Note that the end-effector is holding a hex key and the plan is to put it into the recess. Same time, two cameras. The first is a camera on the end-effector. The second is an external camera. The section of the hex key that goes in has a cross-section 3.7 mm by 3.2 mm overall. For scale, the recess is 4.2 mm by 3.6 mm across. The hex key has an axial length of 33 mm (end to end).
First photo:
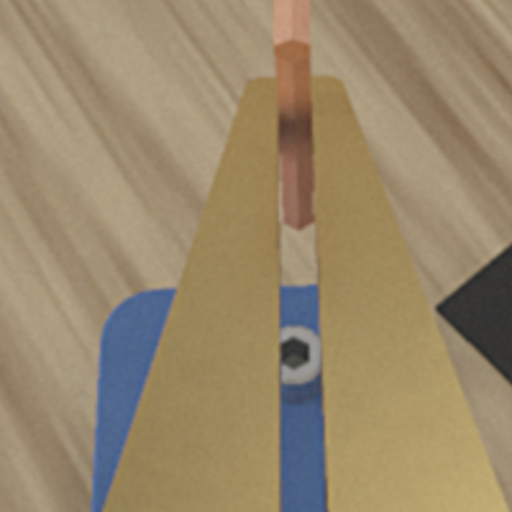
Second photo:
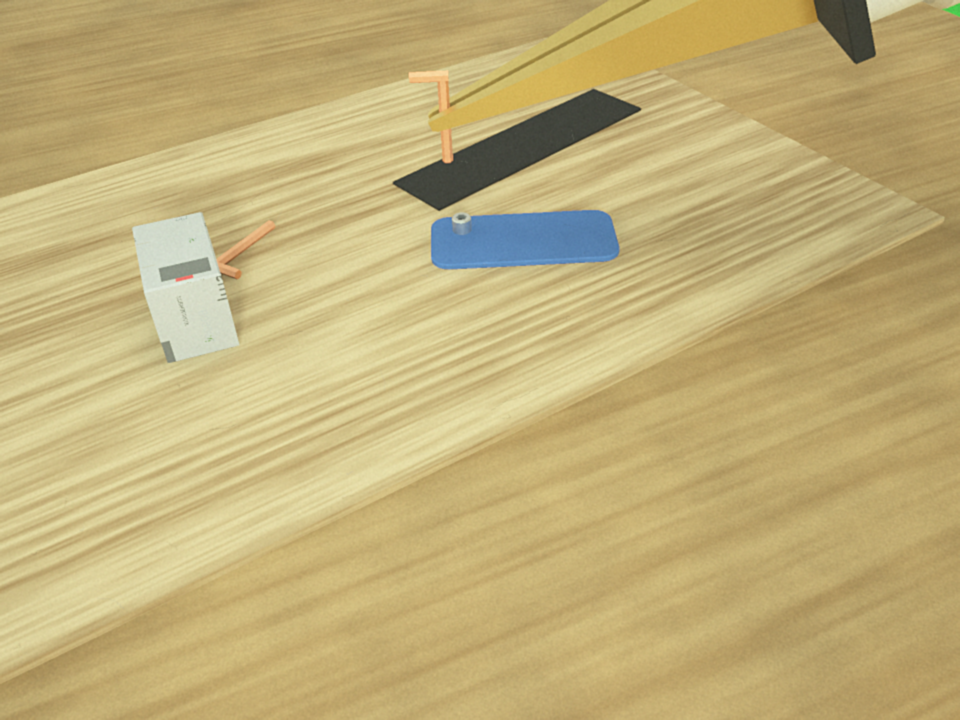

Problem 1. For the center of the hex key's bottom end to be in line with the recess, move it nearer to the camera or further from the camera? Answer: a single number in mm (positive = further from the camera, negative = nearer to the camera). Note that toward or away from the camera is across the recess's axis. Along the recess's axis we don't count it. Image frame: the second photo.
-1
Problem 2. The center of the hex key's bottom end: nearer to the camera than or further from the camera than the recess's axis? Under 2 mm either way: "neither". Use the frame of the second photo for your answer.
neither
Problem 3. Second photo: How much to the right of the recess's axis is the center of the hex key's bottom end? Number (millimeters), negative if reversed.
-4
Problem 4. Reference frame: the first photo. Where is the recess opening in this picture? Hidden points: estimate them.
(293, 353)
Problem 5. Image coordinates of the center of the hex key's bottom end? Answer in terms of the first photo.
(298, 216)
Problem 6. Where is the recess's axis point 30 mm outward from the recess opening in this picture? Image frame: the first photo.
(289, 211)
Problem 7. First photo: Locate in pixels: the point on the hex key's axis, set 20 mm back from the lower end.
(294, 105)
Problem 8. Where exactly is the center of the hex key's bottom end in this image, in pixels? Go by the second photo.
(447, 160)
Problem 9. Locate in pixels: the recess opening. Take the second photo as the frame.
(461, 217)
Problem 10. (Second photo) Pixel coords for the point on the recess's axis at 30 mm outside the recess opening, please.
(457, 142)
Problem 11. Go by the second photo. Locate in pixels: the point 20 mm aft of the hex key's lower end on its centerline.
(444, 107)
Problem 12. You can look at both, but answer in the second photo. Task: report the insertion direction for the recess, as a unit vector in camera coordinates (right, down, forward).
[0.03, 0.76, 0.65]
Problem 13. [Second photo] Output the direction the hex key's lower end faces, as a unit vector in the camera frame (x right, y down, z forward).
[0.03, 0.75, 0.66]
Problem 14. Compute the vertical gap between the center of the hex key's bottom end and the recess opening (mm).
23
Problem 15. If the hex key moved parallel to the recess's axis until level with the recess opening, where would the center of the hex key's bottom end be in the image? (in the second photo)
(451, 216)
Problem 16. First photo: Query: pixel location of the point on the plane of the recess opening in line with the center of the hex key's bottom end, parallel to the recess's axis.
(300, 322)
